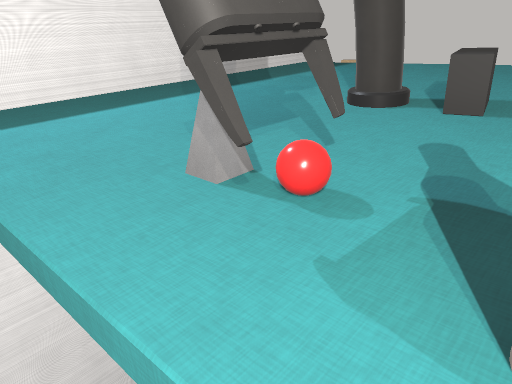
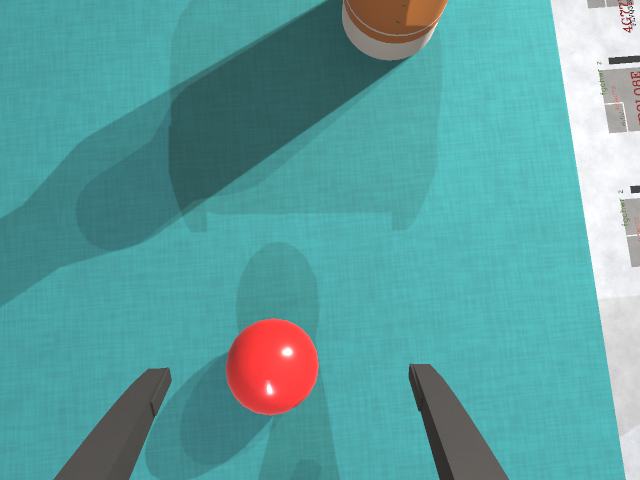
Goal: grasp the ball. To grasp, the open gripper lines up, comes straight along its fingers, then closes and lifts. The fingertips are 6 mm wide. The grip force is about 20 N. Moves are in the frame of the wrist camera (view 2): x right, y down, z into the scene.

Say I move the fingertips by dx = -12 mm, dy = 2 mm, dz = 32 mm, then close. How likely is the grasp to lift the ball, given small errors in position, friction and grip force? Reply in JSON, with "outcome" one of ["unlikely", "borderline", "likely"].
{"outcome": "likely"}

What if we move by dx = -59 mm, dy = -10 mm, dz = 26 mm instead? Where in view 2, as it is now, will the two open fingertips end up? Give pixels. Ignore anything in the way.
[53, 330] and [255, 327]

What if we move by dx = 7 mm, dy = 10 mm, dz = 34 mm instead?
[215, 371] and [408, 368]

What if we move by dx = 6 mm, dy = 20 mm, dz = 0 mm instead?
[186, 429] and [424, 425]

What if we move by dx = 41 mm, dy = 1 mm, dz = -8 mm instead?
[284, 385] and [536, 381]
